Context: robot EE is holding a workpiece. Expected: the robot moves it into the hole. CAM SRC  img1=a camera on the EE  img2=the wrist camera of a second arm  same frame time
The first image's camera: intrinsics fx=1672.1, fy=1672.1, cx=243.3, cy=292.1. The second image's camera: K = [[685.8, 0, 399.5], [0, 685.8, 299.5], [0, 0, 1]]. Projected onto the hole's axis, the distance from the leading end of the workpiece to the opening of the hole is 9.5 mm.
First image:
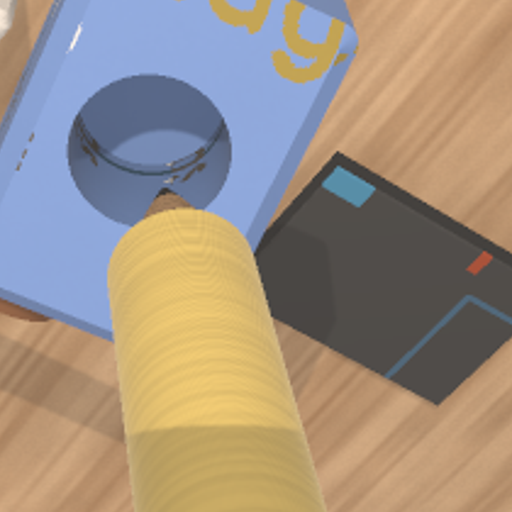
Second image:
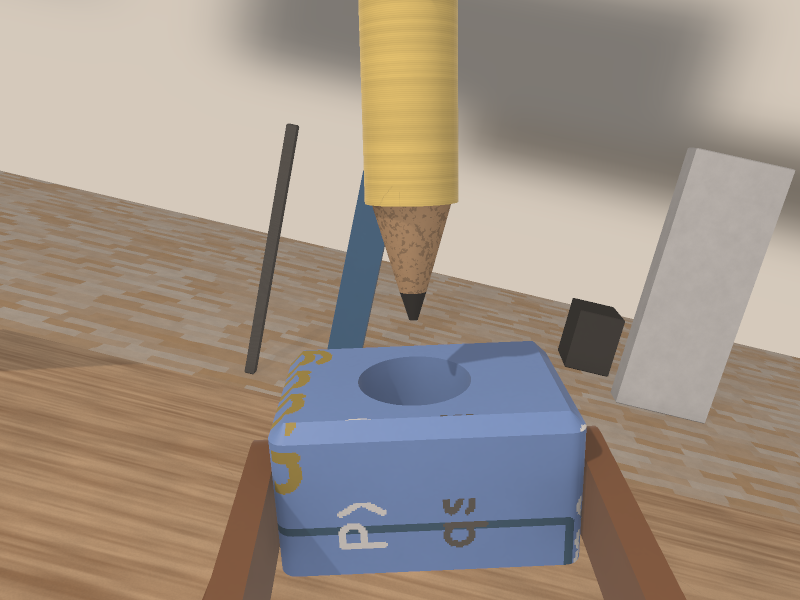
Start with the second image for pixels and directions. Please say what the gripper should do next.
Tilt the workpiece's tail end 6.0° towards the camera, pivoting on its leading end. Move the workpiece 2.0 mm towards the camera. Then slide it straight in.
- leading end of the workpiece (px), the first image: x=165, y=193
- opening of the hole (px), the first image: x=149, y=153
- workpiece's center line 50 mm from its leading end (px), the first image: x=218, y=460
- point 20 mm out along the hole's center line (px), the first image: x=147, y=223
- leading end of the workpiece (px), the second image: x=413, y=319
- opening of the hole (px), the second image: x=414, y=379
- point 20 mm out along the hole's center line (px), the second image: x=410, y=259
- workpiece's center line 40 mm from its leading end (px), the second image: x=409, y=55
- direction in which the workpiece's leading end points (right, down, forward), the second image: [0.02, 0.97, 0.22]
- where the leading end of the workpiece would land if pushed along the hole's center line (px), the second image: x=415, y=373
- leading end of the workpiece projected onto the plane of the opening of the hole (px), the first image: x=165, y=161

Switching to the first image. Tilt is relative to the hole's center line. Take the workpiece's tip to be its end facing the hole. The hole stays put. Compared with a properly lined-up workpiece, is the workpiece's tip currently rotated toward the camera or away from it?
The tip is rotated 3.2° toward the camera.

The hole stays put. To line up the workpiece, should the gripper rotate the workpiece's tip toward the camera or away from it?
Rotate the tip 3.2° away from the camera.
